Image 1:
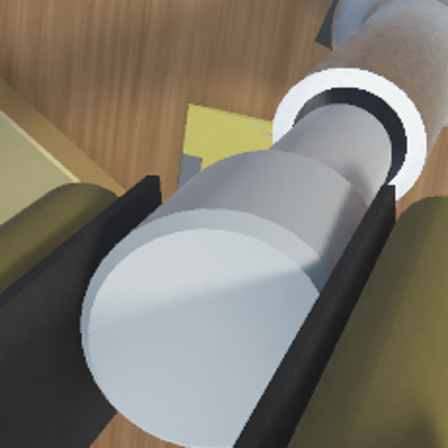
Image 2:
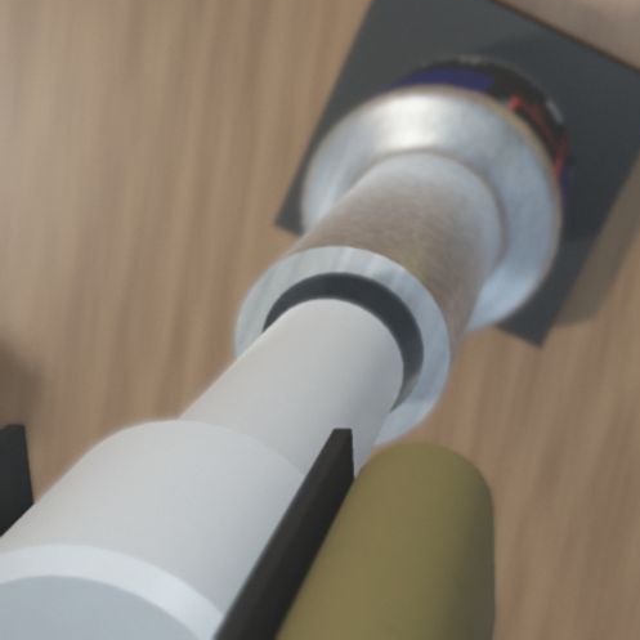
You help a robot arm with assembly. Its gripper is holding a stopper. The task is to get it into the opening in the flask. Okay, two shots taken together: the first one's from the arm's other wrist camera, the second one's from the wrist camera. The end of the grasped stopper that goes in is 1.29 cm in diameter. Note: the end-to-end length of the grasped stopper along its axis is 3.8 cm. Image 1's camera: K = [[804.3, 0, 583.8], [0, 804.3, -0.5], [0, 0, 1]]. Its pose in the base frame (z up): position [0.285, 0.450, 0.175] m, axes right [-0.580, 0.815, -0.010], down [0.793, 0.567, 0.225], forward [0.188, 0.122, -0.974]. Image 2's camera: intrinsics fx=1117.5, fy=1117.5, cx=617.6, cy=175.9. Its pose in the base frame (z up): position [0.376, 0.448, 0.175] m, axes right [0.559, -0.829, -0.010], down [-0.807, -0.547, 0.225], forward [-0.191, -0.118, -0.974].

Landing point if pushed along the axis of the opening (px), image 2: [343, 349]
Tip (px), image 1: [340, 152]
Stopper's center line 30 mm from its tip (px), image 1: [250, 283]
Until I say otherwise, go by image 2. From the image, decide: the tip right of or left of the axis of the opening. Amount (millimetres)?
Right, 0.1 mm
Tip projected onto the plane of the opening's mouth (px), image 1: [348, 141]
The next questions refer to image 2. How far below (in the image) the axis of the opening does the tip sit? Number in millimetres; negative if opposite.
0.0
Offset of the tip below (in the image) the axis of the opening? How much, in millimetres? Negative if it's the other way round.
0.0
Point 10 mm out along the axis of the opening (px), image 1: [321, 179]
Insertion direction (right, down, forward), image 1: [0.01, -0.22, 0.97]
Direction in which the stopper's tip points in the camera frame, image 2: [0.08, -0.30, 0.95]
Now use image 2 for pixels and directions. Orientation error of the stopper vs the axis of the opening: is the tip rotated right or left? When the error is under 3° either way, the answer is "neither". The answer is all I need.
Right
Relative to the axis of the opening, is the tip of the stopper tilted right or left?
Right
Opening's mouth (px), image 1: [349, 141]
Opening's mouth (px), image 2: [342, 349]
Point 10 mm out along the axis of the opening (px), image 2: [309, 399]
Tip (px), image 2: [333, 364]
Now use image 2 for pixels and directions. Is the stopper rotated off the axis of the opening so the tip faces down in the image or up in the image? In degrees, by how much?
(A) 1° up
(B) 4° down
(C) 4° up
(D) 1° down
C
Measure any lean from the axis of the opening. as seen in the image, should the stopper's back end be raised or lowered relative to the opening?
it should be raised.
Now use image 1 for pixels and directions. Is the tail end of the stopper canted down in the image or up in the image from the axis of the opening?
Up
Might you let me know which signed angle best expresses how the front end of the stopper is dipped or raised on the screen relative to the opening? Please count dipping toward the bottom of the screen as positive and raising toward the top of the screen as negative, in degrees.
+4°
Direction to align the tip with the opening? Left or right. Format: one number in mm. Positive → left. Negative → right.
-0.1
